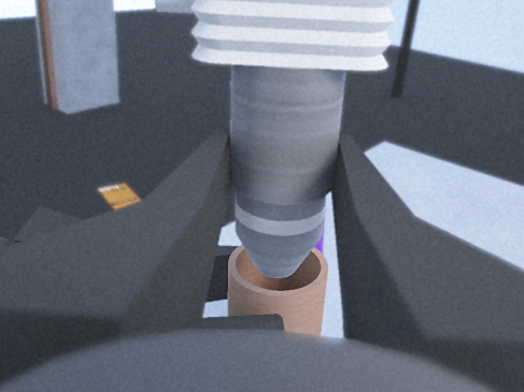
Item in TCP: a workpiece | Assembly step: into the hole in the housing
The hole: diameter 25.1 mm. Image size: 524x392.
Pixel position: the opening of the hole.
(278, 263)
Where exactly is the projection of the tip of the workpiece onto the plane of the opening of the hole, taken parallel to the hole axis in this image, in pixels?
(274, 294)
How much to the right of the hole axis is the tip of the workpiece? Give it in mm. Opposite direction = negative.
-1
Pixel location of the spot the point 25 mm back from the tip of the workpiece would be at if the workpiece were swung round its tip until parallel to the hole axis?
(281, 180)
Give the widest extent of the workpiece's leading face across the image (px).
40
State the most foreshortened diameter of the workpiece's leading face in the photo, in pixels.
24
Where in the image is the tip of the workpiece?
(276, 265)
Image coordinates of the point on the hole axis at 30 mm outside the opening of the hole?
(284, 171)
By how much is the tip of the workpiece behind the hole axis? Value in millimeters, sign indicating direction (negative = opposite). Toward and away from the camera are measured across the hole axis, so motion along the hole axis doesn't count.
-14
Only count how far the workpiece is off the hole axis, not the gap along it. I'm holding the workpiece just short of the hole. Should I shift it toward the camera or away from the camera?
I should shift it away from the camera.
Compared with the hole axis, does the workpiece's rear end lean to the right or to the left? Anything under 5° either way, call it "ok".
ok
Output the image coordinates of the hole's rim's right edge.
(320, 266)
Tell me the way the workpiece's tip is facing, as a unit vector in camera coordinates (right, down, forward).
[-0.05, 0.90, 0.43]
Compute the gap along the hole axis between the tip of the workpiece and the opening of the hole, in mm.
9
